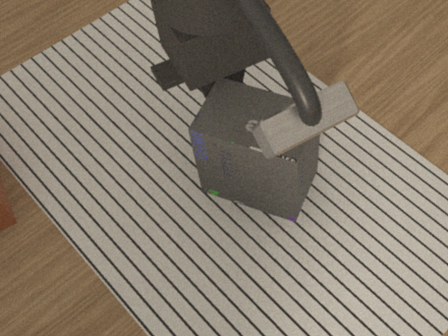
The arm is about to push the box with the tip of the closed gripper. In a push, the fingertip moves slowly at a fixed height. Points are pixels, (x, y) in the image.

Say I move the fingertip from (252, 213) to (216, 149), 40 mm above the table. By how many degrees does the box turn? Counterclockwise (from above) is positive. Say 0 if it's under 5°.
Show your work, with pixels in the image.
In the image, it goes mostly up.
The center of mass is at (258, 151).
The push's line passes left of the center of mass.
Pushing up, left of the center of mass, turns it clockwise.
Answer: -30
